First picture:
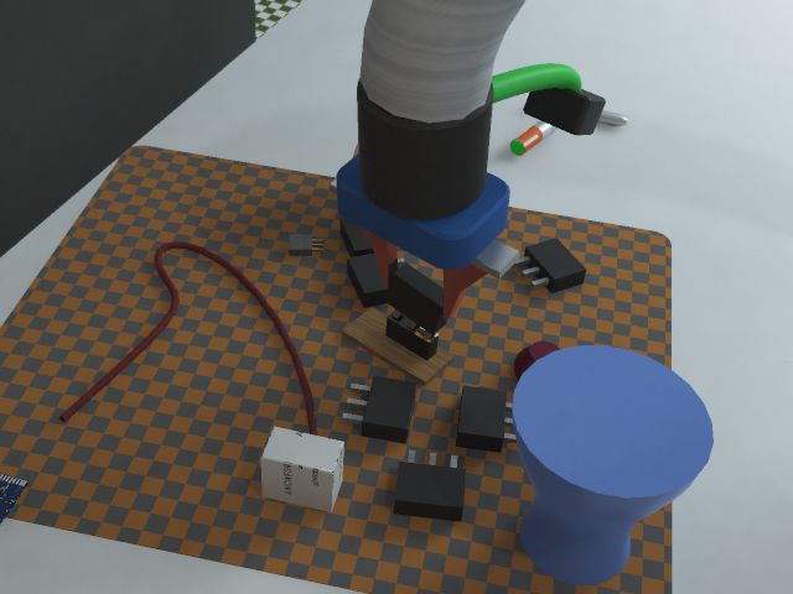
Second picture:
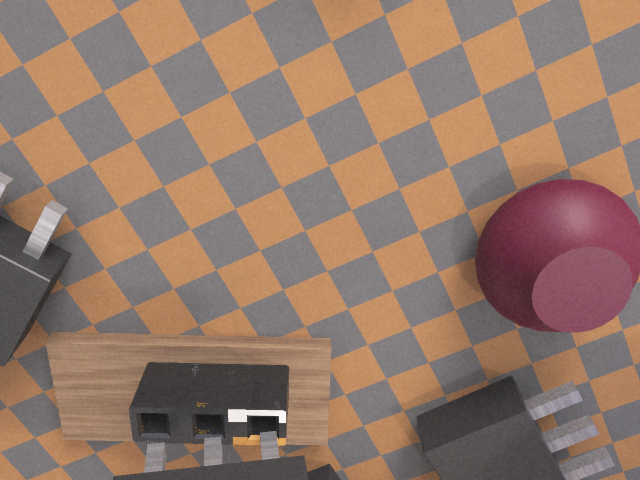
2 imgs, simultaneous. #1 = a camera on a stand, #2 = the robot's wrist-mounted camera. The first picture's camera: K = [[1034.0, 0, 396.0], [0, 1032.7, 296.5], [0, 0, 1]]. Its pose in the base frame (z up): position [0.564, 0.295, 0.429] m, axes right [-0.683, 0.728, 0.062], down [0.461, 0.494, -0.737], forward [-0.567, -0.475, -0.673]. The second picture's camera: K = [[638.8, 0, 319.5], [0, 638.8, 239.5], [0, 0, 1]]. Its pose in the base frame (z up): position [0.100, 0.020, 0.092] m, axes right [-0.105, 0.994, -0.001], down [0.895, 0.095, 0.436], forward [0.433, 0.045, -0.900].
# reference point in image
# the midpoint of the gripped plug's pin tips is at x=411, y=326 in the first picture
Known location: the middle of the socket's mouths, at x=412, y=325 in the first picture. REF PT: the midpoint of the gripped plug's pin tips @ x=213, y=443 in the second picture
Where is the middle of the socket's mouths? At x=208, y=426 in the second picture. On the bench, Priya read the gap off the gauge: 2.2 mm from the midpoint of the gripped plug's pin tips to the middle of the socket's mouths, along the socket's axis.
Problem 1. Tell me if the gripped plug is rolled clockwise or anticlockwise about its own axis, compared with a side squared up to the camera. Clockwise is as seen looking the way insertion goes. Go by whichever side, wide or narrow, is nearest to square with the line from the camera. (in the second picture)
anticlockwise
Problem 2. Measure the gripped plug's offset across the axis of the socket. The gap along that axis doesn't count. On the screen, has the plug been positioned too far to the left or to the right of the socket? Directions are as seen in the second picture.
It has been positioned too far to the right.
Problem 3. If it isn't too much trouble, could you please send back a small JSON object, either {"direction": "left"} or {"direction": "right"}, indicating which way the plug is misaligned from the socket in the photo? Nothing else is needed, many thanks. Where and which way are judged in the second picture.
{"direction": "right"}
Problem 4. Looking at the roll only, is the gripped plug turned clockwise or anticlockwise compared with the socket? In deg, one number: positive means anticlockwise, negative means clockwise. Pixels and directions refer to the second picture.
2
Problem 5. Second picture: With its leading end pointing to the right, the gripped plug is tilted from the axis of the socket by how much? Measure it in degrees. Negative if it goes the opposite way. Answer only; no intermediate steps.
-8
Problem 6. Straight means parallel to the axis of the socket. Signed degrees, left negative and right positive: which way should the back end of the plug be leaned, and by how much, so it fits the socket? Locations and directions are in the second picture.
-8°
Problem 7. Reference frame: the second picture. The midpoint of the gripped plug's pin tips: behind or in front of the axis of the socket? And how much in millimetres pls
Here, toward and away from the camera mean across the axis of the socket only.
behind, 2.4 mm
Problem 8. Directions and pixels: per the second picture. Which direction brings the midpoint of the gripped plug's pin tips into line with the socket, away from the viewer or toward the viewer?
toward
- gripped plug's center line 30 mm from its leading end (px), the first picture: x=421, y=294
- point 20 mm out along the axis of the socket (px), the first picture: x=415, y=302
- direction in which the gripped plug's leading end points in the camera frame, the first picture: [-0.17, 0.66, 0.73]
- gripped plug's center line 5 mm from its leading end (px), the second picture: x=213, y=460
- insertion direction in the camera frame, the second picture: [0.00, -0.44, 0.90]
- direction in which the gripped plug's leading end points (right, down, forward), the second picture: [-0.15, -0.44, 0.89]
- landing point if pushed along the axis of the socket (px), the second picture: x=214, y=436
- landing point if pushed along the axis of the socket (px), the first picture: x=411, y=328
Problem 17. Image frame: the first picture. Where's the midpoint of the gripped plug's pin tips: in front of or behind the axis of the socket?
in front
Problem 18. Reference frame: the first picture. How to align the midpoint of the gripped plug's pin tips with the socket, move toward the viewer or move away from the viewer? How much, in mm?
away, 3.0 mm
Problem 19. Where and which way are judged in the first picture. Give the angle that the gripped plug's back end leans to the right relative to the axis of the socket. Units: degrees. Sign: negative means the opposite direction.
7
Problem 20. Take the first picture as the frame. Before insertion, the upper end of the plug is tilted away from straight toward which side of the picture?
Right
